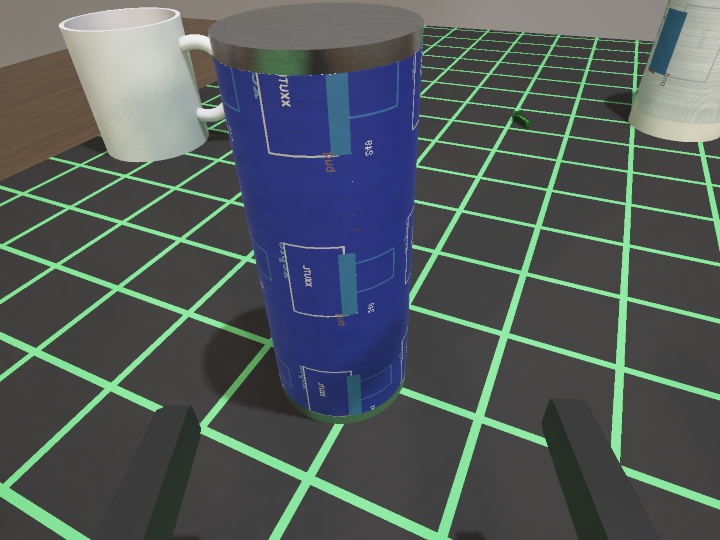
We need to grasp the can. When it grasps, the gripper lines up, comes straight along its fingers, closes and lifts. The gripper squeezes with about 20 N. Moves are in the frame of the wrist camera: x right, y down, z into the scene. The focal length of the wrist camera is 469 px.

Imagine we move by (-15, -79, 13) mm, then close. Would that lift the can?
Yes.

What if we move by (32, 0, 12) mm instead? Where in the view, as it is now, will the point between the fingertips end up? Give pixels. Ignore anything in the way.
(496, 398)
